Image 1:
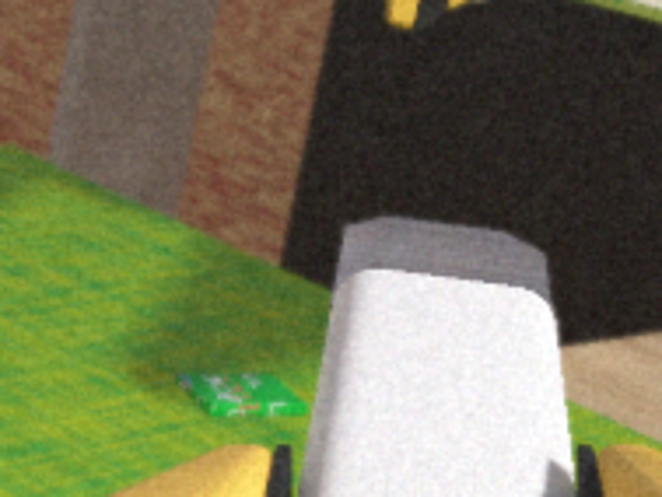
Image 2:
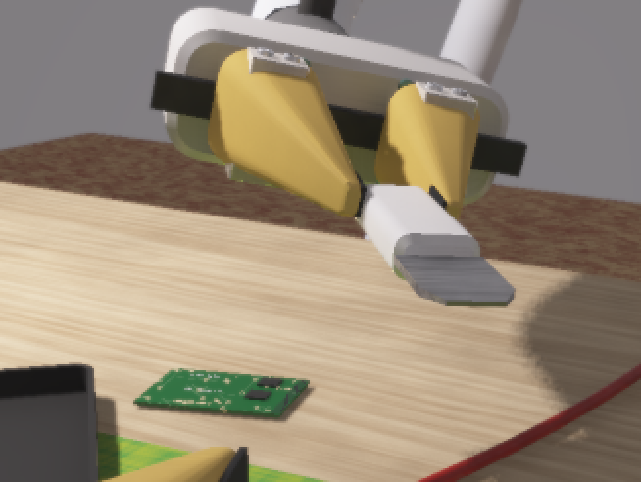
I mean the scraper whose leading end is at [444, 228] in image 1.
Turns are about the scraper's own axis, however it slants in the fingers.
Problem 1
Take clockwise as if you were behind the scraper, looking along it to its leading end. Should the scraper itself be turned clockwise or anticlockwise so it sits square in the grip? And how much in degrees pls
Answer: anticlockwise, 7.8°
